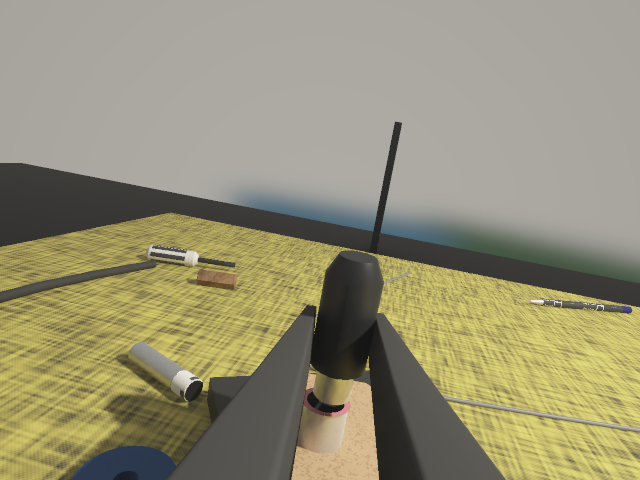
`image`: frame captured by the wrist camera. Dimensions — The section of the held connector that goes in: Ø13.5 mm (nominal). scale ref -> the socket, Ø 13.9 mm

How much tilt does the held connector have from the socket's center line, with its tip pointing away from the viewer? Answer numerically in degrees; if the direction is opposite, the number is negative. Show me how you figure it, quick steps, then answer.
If it were straight, the held connector would be seen about 59° from end-on
It's seen about 56° from end-on
Its top leans 59 - 56 = 3° toward the viewer, so its tip points away from the viewer
So: 3

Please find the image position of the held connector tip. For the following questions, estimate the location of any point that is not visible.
(330, 397)

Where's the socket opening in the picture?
(325, 401)

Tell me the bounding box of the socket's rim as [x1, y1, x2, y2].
[306, 390, 344, 412]

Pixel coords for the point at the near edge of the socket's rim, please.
(323, 412)

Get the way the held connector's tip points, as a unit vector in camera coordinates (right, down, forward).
[-0.17, 0.96, 0.24]

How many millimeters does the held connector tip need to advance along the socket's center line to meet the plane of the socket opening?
1.9 mm

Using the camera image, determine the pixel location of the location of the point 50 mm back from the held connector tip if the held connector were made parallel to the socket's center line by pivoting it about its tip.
(356, 265)
